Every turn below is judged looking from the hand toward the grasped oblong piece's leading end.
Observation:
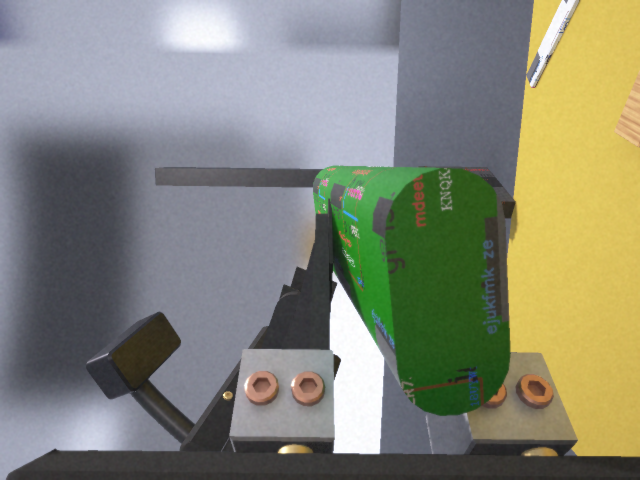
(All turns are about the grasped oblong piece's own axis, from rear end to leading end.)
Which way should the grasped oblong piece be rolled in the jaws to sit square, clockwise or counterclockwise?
Clockwise
